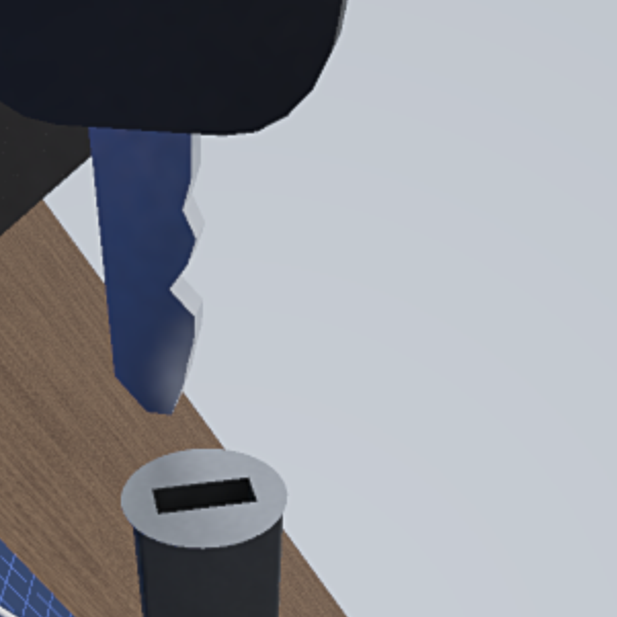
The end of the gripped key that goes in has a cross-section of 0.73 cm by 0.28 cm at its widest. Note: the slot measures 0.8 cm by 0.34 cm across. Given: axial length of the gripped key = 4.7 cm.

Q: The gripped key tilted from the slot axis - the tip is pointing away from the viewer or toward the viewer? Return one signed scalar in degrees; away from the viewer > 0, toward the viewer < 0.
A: 2
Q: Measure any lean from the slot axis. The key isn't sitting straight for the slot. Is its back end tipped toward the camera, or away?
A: Toward
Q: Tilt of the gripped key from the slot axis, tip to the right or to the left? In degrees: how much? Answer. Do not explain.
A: 0 degrees
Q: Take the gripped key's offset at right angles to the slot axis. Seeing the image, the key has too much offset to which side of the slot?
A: The left
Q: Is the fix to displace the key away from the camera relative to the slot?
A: No
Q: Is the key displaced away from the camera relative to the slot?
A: Yes
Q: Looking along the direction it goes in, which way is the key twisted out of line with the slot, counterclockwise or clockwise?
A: It's twisted 23° clockwise out of line.
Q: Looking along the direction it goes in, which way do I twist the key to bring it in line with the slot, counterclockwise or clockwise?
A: Twist it 23° counterclockwise.
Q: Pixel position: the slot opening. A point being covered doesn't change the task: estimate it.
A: (204, 495)
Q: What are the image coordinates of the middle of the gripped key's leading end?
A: (163, 404)
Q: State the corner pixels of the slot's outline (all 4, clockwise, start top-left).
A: (151, 489), (248, 477), (257, 502), (157, 514)
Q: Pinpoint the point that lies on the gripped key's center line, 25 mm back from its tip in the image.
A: (141, 55)
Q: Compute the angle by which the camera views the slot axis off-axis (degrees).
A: 55 degrees
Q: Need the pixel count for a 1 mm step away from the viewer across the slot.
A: 7.5
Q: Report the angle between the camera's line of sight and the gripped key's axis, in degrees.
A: 58 degrees
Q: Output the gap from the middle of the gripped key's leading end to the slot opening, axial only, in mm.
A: 2 mm
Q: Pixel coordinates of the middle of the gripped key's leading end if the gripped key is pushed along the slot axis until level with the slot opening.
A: (164, 425)
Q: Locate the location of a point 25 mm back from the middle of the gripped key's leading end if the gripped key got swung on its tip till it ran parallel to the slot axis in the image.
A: (139, 51)
